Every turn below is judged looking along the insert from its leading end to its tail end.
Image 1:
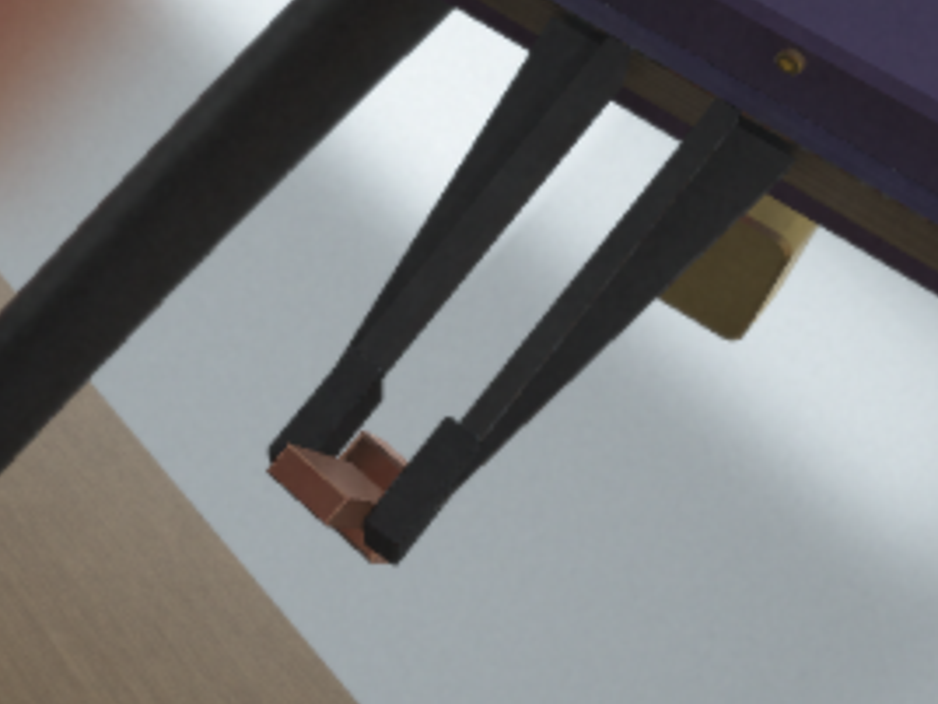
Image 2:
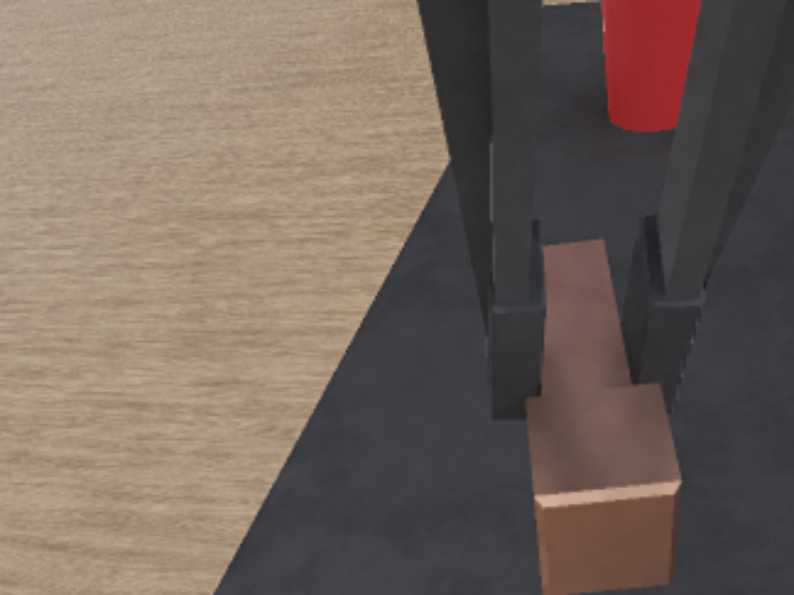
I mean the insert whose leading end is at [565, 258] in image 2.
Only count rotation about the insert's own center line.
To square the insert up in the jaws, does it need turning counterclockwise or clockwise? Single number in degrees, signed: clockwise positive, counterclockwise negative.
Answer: -5
